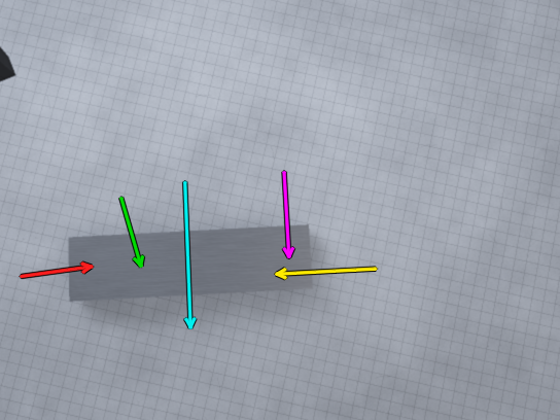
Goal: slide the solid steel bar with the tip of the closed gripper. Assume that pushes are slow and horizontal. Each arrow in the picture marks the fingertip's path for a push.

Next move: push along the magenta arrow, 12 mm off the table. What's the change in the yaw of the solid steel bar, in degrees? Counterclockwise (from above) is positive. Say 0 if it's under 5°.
-15

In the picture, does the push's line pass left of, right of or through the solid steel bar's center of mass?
Right of it

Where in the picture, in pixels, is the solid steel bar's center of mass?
[192, 262]

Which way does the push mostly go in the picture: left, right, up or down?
down

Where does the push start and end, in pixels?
From [284, 172] to [289, 256]
